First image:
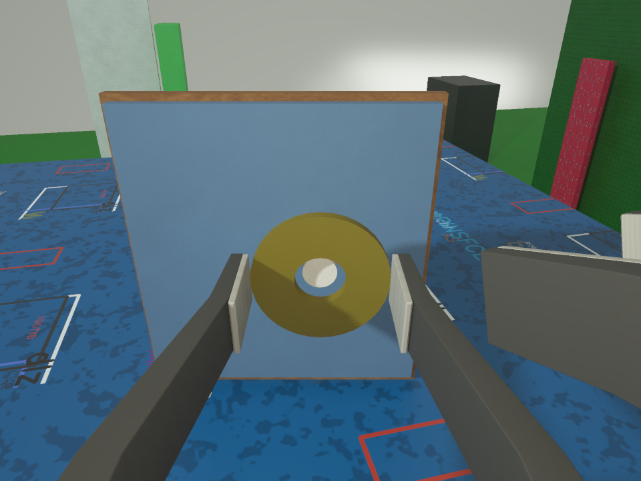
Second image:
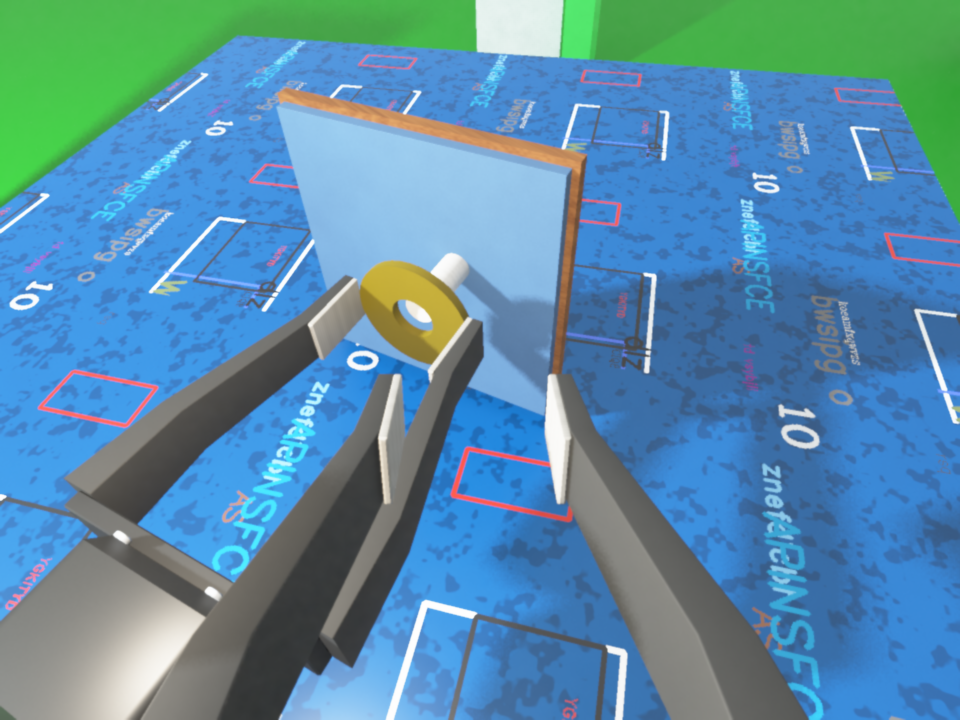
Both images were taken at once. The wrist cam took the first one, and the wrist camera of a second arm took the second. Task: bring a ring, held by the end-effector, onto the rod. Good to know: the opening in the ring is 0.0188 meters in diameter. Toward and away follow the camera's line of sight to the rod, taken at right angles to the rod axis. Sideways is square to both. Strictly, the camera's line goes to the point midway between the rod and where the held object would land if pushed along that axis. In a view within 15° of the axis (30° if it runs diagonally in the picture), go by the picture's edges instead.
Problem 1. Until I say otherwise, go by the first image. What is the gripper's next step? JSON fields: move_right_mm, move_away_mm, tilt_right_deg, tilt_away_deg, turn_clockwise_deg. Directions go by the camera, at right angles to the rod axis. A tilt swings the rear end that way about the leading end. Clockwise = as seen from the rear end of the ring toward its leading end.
{"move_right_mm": -0.3, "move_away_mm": 0.0, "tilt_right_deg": 0, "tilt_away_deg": 0, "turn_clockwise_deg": 0}
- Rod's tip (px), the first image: (319, 272)
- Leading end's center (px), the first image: (320, 275)
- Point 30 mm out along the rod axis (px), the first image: (319, 322)
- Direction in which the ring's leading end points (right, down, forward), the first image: [0.00, -0.45, 0.89]
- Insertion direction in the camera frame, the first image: [0.00, -0.45, 0.89]
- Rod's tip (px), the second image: (419, 309)
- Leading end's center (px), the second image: (417, 312)
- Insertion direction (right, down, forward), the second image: [0.46, -0.66, 0.59]
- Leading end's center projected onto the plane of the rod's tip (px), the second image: (420, 309)
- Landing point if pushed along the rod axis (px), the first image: (320, 272)
